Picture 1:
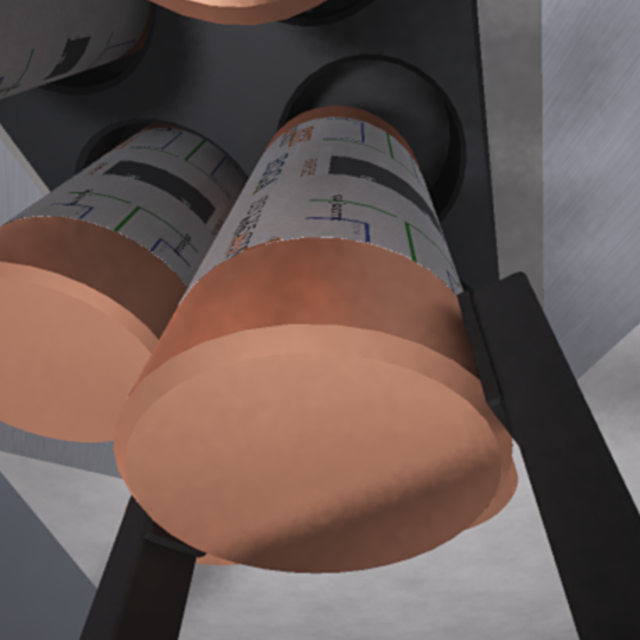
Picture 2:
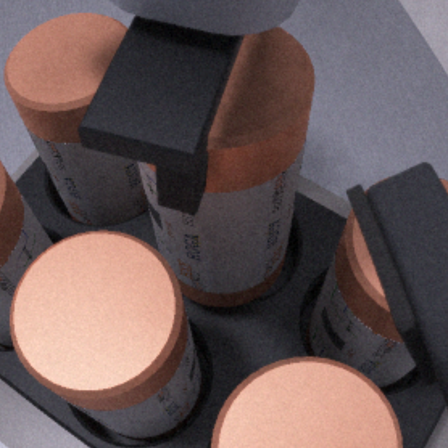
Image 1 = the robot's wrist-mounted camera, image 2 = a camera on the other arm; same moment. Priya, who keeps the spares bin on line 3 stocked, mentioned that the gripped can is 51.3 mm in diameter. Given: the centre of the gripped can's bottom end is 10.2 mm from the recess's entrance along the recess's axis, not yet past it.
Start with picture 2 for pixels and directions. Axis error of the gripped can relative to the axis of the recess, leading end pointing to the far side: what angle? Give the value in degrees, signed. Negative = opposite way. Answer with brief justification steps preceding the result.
If it were straight, the gripped can would be seen about 25° from end-on
It's seen about 27° from end-on
Its tail end leans 27 - 25 = 2° to the far side, so its leading end points to the near side
Answer: -2
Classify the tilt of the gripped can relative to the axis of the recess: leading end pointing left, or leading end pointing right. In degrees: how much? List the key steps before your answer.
Leading end at [223, 251]
50 mm back along its center line: [221, 186]
If it were straight, that would be at [220, 190]
The difference has a component of 0.9 px right
At about 2.93 px/mm, that's 0.9 / 2.93 = 0.3 mm
Its tail end leans asin(0.3 / 50) = 0° that way
Answer: 0°
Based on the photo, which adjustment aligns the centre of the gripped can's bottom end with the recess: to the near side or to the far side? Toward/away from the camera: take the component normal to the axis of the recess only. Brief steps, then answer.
Picture 2: leading end at [223, 251], recess at [231, 240]
Picture 1: leading end at [341, 194], recess at [371, 167]
Let g be the gap along the axis, d the offset away from picture 2's camera, and s the offset to the right in picture 2
s ≈ -3.7 mm
In picture 2 it looks -4.6 mm out along the axis: 0.44 g + 0.9 d + 0.01 s = -4.6
In picture 1 it looks 8.0 mm out along the axis: 0.31 g - 0.72 d + 0.63 s = 8.0
Solving: g = 10.1 mm, d = -10.0 mm
Answer: far side
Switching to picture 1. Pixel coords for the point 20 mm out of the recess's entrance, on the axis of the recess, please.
[371, 189]
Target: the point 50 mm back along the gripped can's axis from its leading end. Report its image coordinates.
[336, 271]
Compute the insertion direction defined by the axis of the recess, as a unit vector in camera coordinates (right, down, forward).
[-0.03, -0.64, 0.76]
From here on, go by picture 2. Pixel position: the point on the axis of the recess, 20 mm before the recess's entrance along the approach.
[231, 219]
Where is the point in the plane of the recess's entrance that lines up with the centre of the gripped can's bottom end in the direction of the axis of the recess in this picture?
[223, 261]
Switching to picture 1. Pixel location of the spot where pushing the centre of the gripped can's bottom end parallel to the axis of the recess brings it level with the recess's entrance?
[343, 182]
